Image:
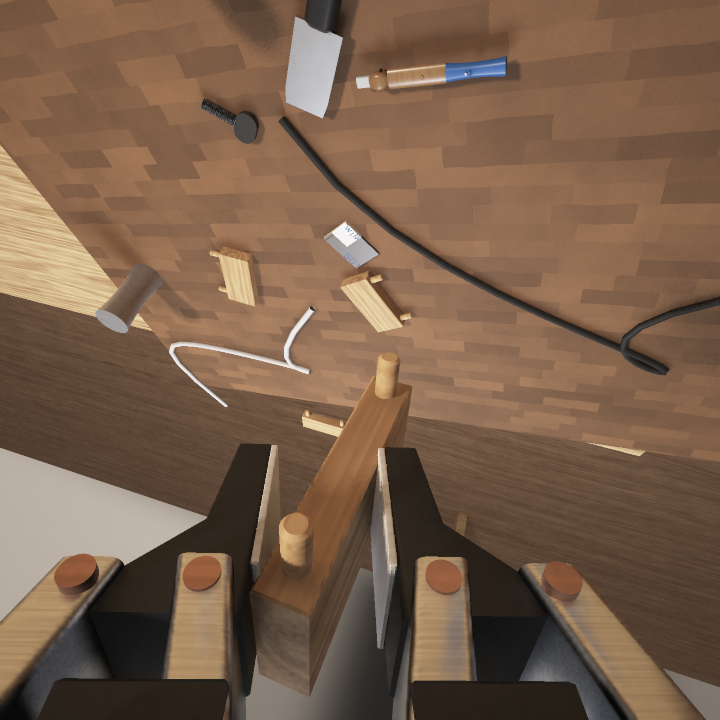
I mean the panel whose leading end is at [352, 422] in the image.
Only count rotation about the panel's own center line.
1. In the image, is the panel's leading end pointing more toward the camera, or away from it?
Toward
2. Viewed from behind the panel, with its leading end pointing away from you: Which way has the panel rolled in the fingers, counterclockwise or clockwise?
Counterclockwise
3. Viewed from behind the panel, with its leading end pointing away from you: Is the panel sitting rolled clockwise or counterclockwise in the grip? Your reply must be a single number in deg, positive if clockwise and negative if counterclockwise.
-21
